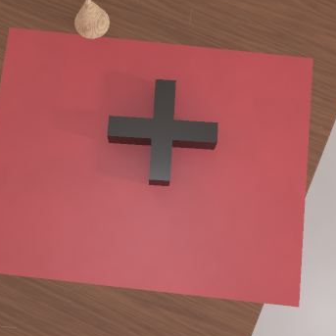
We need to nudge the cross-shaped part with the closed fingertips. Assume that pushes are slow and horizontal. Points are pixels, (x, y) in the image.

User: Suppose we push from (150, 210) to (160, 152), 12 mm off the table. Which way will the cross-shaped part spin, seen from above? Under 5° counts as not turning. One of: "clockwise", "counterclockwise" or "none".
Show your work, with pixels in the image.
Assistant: In the image, it goes mostly up.
The center of mass is at (162, 133).
The push's line passes through the center of mass.
Pushing up, through the center of mass, slides it with almost no turn.
Answer: none
